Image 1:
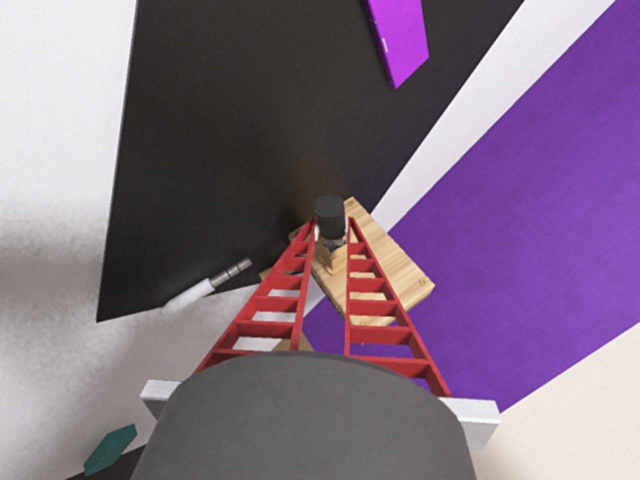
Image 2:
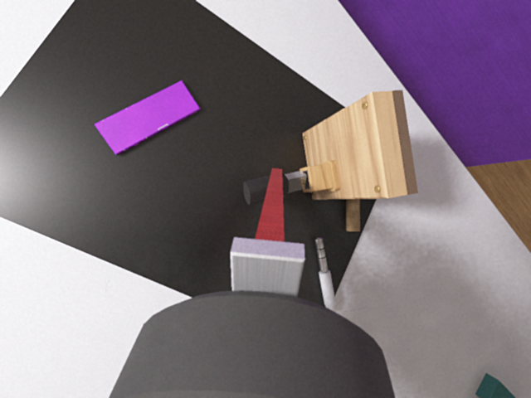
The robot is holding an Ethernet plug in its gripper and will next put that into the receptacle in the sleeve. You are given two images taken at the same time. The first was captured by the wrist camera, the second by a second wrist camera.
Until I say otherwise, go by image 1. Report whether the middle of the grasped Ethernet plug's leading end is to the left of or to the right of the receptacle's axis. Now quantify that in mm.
0 mm

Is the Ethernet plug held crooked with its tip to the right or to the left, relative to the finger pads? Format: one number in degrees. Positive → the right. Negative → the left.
+2

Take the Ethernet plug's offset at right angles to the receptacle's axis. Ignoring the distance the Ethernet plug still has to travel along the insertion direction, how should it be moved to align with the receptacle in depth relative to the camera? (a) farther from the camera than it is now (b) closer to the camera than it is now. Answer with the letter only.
b

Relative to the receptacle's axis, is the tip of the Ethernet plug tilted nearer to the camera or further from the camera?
further

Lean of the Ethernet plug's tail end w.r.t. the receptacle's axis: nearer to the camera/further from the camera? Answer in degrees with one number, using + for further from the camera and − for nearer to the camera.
-5

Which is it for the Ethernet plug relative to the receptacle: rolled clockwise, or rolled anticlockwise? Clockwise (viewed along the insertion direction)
clockwise

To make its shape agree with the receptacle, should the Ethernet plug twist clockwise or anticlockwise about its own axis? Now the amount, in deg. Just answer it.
37° anticlockwise
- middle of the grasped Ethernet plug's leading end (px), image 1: [334, 240]
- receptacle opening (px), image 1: [335, 243]
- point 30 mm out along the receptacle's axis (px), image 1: [334, 217]
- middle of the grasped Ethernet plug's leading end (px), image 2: [303, 179]
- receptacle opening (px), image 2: [306, 179]
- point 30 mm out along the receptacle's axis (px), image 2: [266, 185]
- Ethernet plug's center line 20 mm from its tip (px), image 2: [278, 185]
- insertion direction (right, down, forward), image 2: [0.95, -0.15, 0.29]
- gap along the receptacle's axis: 2 mm
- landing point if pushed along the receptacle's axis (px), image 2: [305, 179]
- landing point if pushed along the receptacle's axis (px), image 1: [334, 241]

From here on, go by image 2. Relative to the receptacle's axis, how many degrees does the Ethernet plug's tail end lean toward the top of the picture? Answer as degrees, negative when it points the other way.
-5

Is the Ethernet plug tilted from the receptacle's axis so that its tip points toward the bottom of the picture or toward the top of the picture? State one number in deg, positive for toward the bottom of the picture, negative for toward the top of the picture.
-5
